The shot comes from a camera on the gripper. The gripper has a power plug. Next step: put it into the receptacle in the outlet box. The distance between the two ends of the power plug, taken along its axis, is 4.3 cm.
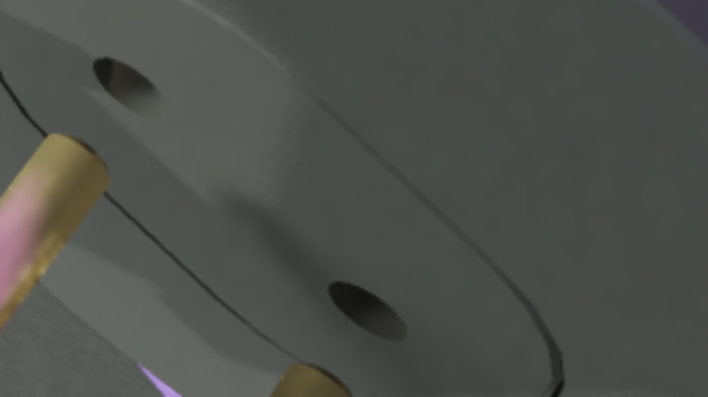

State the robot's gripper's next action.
It's lined up and straight, so push it straight in.
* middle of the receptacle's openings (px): (248, 200)
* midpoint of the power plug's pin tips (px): (204, 268)
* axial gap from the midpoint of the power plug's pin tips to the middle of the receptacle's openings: 5.0 mm
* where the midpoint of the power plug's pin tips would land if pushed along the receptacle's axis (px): (250, 201)
